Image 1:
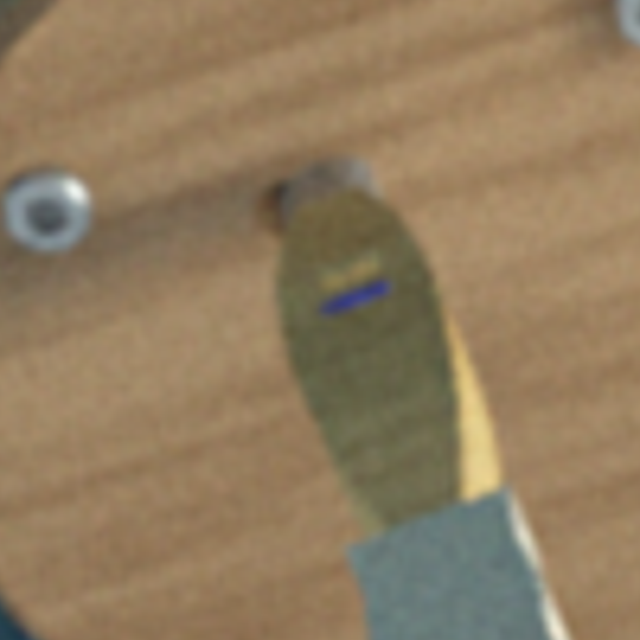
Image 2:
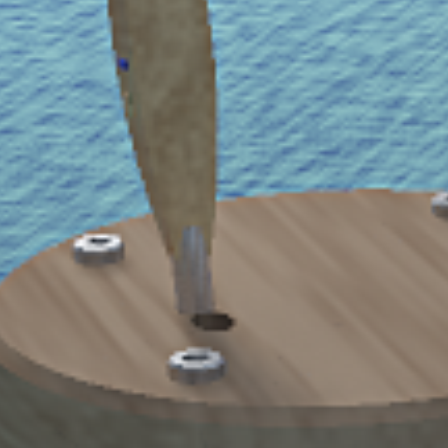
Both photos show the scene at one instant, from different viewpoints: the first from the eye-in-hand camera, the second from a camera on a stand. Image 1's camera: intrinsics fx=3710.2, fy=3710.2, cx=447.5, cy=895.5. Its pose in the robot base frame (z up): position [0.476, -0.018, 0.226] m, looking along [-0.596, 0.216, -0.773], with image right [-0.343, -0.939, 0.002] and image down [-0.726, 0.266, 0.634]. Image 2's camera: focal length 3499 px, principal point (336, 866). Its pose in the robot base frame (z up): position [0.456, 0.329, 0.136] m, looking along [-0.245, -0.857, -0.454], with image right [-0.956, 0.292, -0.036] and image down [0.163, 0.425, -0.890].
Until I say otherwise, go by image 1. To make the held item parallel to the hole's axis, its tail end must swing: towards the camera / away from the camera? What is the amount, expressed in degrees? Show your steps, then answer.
Tip at (326, 185)
30 mm back along its center line: (398, 419)
If it were straight, that would be at (312, 469)
The difference has a component of 49.9 px towards the camera
At about 16.6 px/mm, that's 49.9 / 16.6 = 3.0 mm
Its tail end leans asin(3.0 / 30) = 6° that way, so its tip points away from the camera
Final answer: away, 6°

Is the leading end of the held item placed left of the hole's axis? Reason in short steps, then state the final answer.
Tip at (326, 185), hole at (302, 205)
Gap along the axis ≈ 0.6 mm
Pushed straight in, it lands at (326, 180)
Its miss has a component of 22.4 px right
Scale that way ≈ 17.28 px/mm
Offset = 22.4 / 17.28 = 1.3 mm
Final answer: no

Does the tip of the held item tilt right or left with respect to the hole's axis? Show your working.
Tip at (326, 185)
30 mm back along its center line: (398, 419)
If it were straight, that would be at (312, 469)
The difference has a component of 83.3 px right
At about 19.53 px/mm, that's 83.3 / 19.53 = 4.3 mm
Its tail end leans asin(4.3 / 30) = 8° that way, so its tip points left
Final answer: left

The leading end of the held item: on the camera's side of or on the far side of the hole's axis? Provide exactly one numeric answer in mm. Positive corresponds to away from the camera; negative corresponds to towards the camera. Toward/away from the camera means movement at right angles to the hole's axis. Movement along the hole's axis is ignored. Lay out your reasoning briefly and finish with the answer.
Image 1: tip at (326, 185), hole at (302, 205)
Image 2: tip at (196, 310), hole at (212, 321)
Let g be the gap along the axis, d the offset away from image 1's camera, and s the offset to the right in image 1
s ≈ 1.3 mm
In image 1 it looks -1.2 mm out along the axis: 0.48 g + 0.88 d - 0.01 s = -1.2
In image 2 it looks 1.1 mm out along the axis: 0.95 g - 0.05 d + 0.31 s = 1.1
Solving: g = 0.6 mm, d = -1.7 mm
Final answer: -1.7
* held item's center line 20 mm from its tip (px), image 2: (168, 91)
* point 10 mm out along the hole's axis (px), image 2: (207, 215)
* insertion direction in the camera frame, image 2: [0.04, 0.89, 0.45]
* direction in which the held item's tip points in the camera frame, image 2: [0.12, 0.94, 0.31]
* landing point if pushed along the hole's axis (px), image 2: (196, 316)

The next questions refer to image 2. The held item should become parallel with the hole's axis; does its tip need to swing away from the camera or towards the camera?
away

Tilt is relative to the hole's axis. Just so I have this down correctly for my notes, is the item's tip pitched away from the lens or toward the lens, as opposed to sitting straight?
Toward

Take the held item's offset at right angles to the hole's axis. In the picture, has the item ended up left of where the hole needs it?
Yes

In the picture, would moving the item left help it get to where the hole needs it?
No

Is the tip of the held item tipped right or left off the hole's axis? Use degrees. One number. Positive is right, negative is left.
4

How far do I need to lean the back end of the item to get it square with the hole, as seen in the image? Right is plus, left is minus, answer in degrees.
4°

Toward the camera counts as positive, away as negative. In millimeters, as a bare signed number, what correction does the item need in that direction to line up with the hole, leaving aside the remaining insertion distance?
1.6

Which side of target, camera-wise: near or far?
Far.
